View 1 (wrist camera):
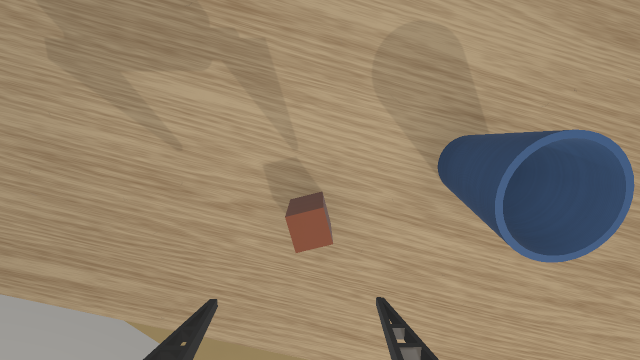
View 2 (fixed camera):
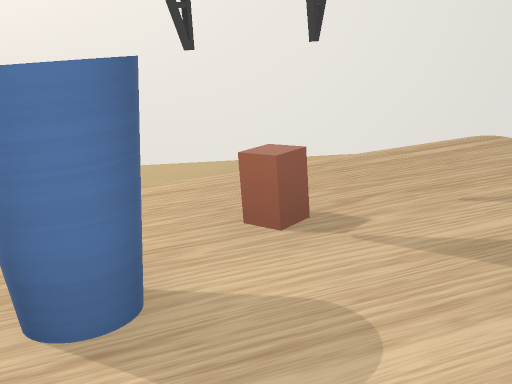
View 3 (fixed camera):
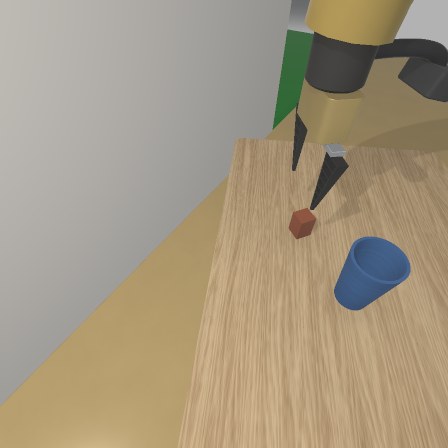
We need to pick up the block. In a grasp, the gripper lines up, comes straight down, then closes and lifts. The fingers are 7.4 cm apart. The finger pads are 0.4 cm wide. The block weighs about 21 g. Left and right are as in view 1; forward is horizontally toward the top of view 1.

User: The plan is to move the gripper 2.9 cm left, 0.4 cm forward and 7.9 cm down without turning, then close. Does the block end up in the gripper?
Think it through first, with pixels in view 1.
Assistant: Open fingertips: (211, 229) and (314, 228)
Their height above the table: 1.0 cm
Way in: a finger hits the block at (319, 241).
Answer: No
